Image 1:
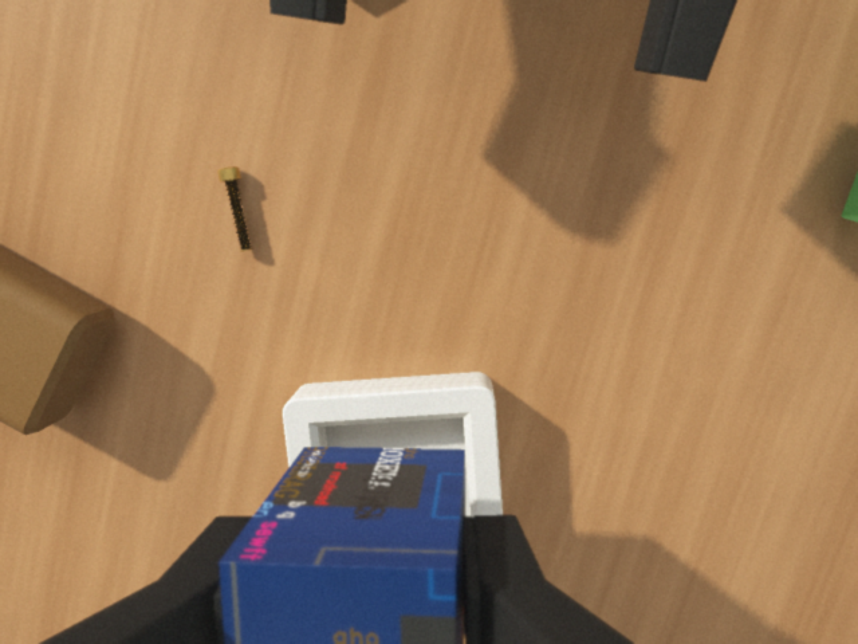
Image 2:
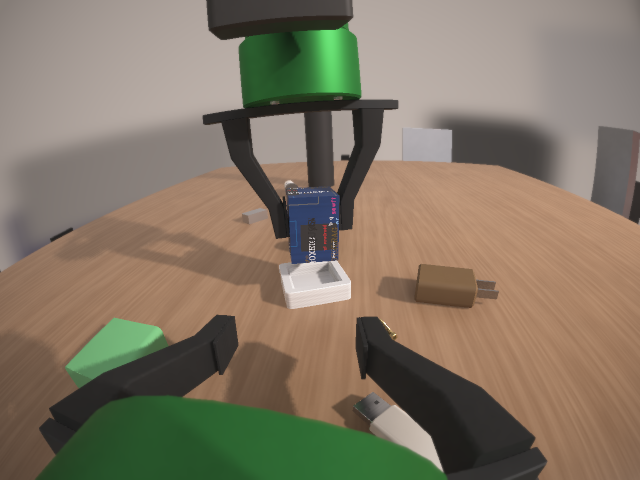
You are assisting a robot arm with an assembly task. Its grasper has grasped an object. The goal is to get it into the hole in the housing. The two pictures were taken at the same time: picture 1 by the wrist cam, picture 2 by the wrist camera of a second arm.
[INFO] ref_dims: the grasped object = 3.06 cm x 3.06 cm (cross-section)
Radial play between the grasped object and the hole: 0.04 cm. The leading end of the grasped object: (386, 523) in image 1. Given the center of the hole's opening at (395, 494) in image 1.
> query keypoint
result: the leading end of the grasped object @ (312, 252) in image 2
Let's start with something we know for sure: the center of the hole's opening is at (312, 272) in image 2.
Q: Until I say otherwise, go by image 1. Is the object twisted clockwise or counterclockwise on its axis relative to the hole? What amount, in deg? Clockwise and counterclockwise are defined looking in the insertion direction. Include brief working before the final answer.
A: Across its leading end, its midline runs from (307, 521) to (465, 525)
Matched to the hole, that would run from (308, 526) to (465, 520)
So it's rolled about 4° clockwise
Answer: clockwise, 4 degrees

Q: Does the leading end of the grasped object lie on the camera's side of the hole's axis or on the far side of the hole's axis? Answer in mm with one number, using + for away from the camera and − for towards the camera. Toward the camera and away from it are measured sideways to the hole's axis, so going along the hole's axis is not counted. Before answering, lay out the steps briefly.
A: Image 1: leading end at (386, 523), hole at (395, 494)
Image 2: leading end at (312, 252), hole at (312, 272)
Let g be the gap along the axis, d the offset away from image 1's camera, and s the offset to the right in image 1
s ≈ -0.7 mm
In image 1 it looks 5.7 mm out along the axis: 0.41 g + 0.91 d = 5.7
In image 2 it looks 13.9 mm out along the axis: 0.88 g + 0.47 d + 0.06 s = 13.9
Solving: g = 16.5 mm, d = -1.2 mm
Answer: -1.2

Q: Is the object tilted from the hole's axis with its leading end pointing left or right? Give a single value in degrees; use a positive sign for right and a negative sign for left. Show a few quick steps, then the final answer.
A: Leading end at (386, 523)
30 mm back along its center line: (357, 614)
If it were straight, that would be at (365, 615)
The difference has a component of 7.1 px left
At about 6.67 px/mm, that's 7.1 / 6.67 = 1.1 mm
Its back end leans asin(1.1 / 30) = 2° that way, so its leading end points right
Answer: 2
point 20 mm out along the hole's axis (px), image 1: (386, 538)
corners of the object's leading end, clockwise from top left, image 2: (288, 246), (329, 243), (338, 260), (291, 264)
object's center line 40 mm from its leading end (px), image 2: (310, 196)
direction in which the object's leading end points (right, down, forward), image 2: [0.01, 0.93, 0.37]
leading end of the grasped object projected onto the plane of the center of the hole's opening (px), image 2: (313, 273)
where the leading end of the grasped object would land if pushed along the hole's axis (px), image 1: (394, 488)

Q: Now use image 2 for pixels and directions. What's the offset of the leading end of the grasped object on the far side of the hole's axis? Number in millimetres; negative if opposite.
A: -1.2

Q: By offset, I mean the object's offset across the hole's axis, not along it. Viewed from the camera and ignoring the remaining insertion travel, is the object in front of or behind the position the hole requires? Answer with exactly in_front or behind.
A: in_front
